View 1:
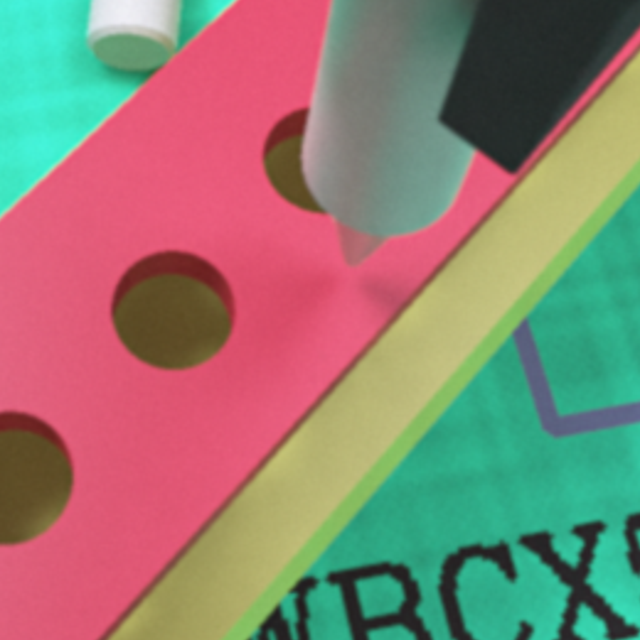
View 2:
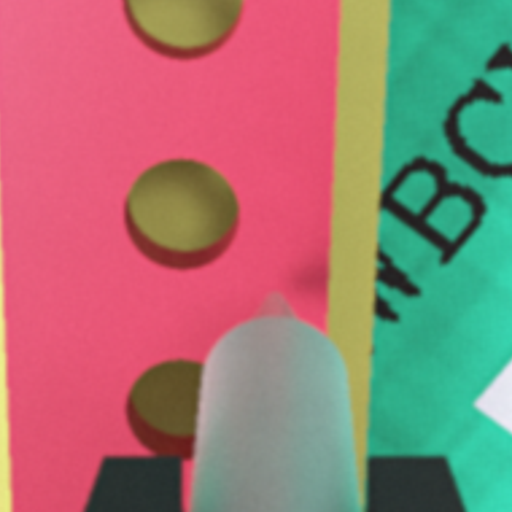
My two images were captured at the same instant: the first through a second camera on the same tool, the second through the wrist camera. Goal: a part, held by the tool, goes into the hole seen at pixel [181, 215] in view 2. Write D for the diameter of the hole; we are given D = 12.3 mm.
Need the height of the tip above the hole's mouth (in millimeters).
4.4 mm

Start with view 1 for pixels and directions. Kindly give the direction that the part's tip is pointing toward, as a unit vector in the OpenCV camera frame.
[0.01, 0.52, 0.86]

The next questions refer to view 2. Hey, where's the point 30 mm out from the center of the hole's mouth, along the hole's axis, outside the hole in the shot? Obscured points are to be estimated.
(168, 311)

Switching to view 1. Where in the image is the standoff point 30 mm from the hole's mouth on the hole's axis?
(358, 15)

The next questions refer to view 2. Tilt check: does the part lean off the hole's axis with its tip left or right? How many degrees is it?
right, 0.6°

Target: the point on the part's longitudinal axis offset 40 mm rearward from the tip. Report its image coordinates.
(274, 466)

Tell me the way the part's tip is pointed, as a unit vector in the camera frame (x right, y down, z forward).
[0.00, -0.41, 0.91]

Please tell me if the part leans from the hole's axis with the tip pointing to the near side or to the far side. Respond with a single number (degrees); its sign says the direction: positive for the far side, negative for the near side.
-0.7

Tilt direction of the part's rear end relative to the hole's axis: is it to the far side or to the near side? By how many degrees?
far side, 0.7°

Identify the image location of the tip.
(274, 300)

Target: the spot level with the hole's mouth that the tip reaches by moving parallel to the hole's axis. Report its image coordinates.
(274, 286)

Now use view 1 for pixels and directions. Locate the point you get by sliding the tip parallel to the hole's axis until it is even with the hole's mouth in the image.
(347, 273)

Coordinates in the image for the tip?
(352, 257)

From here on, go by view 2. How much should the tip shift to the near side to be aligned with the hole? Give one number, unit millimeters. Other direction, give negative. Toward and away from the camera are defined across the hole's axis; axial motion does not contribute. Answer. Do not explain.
7.5

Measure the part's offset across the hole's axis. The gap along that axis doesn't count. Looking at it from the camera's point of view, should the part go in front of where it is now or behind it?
front

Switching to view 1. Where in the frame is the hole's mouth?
(321, 159)

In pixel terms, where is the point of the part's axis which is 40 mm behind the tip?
(411, 65)

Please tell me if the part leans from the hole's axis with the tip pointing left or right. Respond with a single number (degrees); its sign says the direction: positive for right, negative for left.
0.8

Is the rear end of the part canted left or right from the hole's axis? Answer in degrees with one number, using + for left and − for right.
0.8
